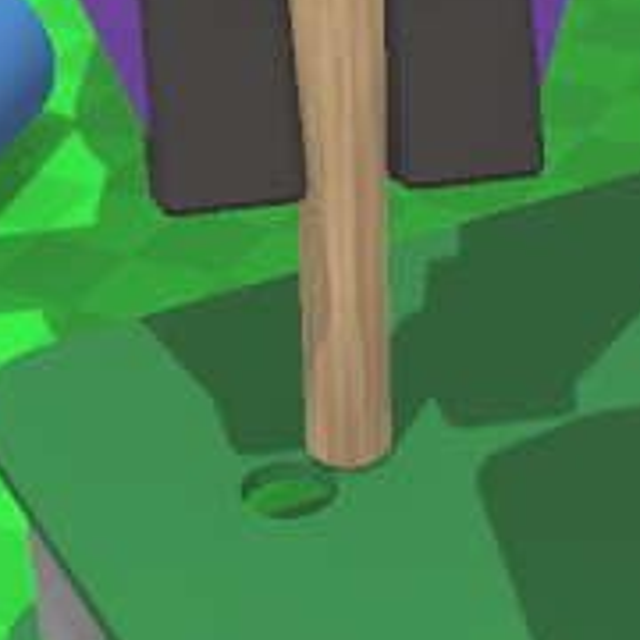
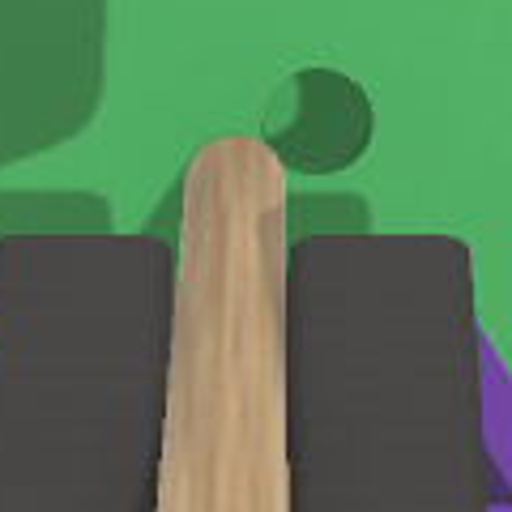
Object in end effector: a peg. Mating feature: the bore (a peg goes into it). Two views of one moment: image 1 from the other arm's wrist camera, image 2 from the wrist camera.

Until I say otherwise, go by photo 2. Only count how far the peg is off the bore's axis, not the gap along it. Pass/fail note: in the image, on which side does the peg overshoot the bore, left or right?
Left
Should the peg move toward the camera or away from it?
toward
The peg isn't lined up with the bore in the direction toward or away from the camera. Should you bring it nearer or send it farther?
Nearer
